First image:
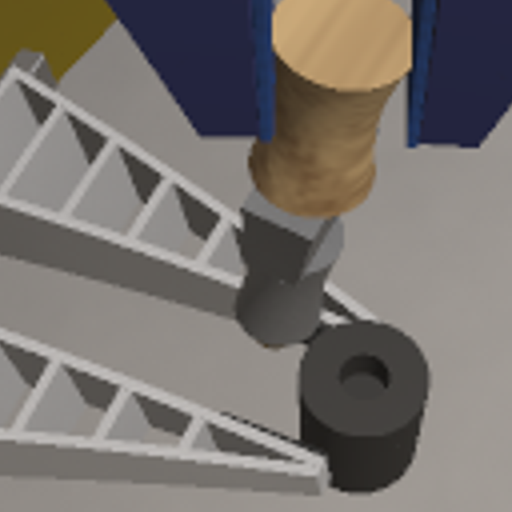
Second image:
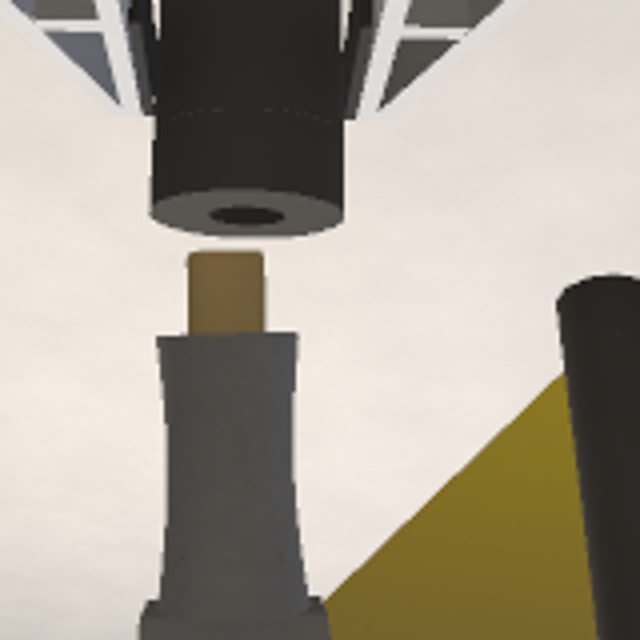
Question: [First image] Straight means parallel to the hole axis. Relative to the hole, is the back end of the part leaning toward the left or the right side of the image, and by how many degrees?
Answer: Toward the right side, 7 degrees
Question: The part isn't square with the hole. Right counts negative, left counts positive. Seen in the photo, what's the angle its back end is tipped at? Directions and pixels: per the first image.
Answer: -7°
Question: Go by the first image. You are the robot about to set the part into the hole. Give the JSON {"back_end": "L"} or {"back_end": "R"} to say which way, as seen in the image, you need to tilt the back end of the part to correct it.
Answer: {"back_end": "L"}
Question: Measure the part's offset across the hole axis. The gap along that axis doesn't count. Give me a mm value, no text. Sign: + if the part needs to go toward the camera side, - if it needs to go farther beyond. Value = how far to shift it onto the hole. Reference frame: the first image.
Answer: 4
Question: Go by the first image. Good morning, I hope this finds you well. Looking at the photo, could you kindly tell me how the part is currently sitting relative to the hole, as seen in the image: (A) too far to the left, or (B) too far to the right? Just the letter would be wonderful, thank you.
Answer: A
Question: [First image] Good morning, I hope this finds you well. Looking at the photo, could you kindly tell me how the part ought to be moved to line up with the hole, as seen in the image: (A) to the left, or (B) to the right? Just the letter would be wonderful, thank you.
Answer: B
